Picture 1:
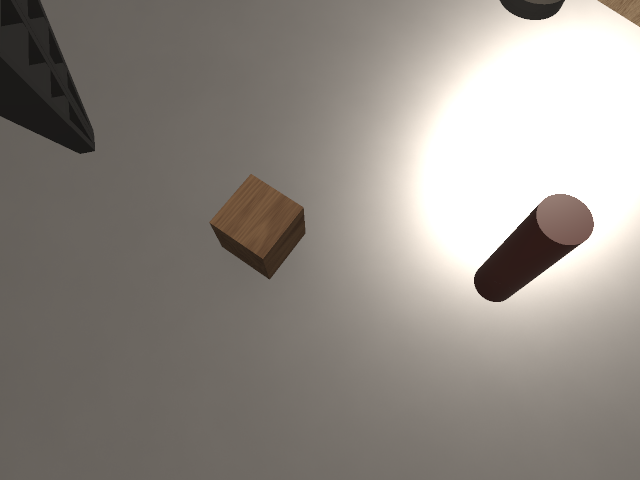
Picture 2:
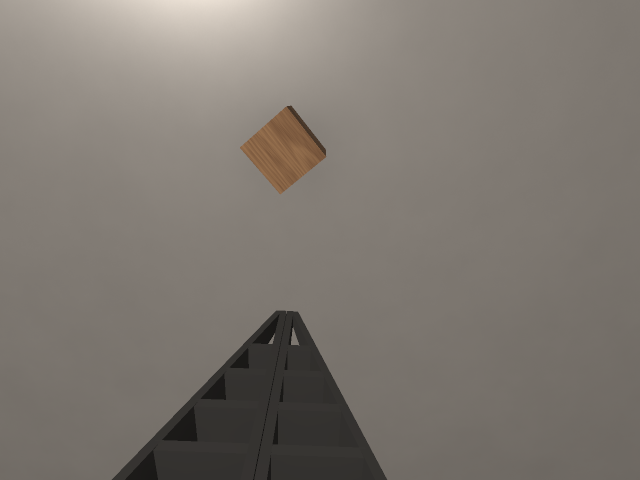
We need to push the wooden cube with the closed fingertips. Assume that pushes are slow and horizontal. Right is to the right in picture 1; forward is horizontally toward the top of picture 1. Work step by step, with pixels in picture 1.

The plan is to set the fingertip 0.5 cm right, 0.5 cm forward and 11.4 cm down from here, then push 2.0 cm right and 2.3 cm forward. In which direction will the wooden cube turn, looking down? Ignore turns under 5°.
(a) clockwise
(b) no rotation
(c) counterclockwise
Center of mass: (260, 228)
Path: (187, 248) to (226, 211)
Looking along the push, its line passes 1.7 cm left of the center of mass.
Pushing on the left turns it clockwise.
Answer: a
